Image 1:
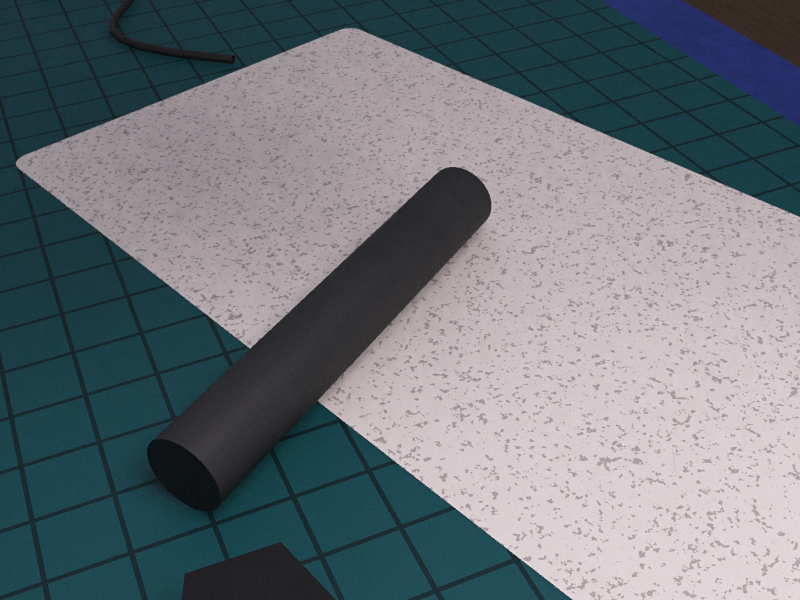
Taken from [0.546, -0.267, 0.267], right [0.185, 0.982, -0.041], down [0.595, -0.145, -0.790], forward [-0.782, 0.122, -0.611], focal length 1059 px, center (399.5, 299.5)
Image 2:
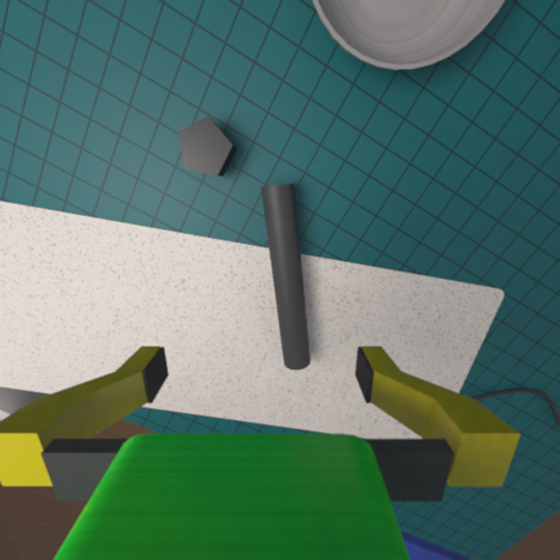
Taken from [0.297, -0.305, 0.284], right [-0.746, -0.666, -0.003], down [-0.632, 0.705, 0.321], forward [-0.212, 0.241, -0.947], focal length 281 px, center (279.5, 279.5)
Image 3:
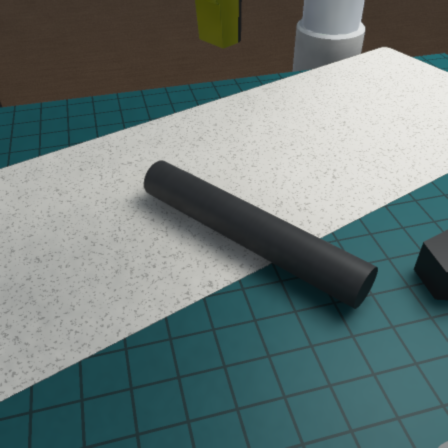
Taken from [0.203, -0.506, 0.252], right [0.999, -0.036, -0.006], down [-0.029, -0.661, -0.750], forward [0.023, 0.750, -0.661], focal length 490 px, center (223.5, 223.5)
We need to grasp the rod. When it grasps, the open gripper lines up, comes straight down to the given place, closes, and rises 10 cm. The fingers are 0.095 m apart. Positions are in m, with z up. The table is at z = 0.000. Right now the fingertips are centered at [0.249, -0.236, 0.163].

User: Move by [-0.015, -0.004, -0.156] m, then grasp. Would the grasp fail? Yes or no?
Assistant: No
